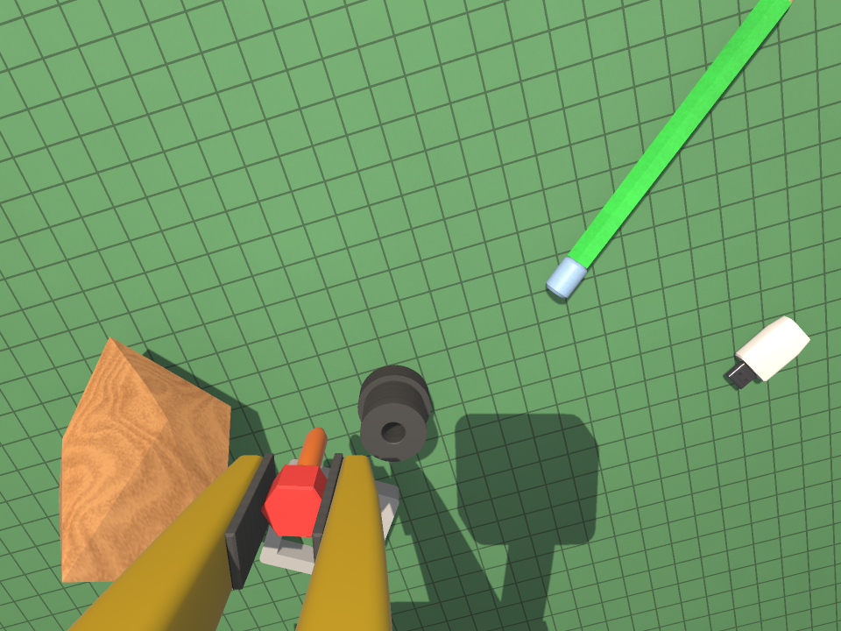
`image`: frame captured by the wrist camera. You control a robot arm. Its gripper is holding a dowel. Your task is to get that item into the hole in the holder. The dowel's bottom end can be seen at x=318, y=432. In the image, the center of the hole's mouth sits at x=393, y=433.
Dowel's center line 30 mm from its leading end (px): x=297, y=502
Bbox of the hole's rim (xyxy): [381, 422, 405, 443]
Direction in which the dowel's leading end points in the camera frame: [-0.03, -0.31, 0.95]
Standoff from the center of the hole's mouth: 10 mm
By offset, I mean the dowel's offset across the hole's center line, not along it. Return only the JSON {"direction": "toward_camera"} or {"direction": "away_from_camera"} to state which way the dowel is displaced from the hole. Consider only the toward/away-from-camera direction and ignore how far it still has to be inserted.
{"direction": "toward_camera"}
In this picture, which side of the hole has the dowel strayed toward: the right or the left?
It has strayed toward the left.
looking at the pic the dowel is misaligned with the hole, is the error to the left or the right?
to the left
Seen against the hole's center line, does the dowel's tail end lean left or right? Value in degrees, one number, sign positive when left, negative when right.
0
